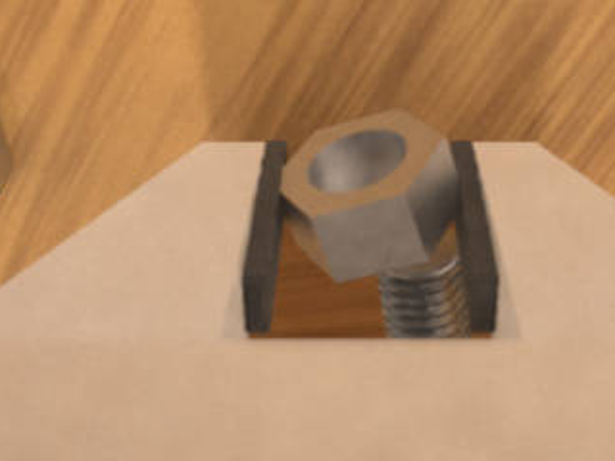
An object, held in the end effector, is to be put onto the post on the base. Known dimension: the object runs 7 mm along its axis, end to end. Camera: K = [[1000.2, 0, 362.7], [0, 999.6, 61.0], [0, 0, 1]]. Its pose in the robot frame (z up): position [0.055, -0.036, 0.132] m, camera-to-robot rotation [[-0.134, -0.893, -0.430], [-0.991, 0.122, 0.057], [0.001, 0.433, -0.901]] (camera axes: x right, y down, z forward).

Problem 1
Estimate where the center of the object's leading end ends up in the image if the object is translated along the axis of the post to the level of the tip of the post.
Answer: x=386, y=262
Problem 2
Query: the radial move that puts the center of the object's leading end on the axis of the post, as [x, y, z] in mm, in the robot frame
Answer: [0.0, -2.7, -1.7]
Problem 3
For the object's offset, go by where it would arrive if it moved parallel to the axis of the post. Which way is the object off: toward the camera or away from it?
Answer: Toward the camera, 1.5 mm.
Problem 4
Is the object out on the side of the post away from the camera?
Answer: No
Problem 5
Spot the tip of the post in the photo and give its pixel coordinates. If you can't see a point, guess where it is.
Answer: x=417, y=246
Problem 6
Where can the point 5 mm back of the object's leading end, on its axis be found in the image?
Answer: x=363, y=177
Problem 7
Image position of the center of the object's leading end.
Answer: x=381, y=225
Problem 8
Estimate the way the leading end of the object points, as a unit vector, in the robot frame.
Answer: [-0.99, -0.16, -0.03]
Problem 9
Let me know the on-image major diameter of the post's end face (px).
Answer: 88 px
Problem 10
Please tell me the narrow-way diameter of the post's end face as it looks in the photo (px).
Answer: 53 px
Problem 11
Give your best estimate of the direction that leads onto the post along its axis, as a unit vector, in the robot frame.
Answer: [-1.00, 0.00, 0.00]
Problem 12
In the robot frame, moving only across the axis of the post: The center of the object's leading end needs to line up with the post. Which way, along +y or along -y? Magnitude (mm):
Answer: -y, 2.7 mm
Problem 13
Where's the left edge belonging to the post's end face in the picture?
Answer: x=373, y=252
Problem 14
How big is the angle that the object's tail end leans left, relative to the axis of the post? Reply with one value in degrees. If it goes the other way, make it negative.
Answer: 9
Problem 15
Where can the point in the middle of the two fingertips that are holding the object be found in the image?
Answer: x=368, y=163
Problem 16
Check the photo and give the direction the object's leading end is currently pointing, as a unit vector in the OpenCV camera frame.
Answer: [0.29, 0.85, 0.44]
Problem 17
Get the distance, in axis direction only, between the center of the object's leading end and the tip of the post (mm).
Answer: 3.8 mm
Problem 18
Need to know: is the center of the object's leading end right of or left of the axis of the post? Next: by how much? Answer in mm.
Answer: Left, 2.8 mm
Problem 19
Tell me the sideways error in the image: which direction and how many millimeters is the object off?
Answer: Left, 2.8 mm
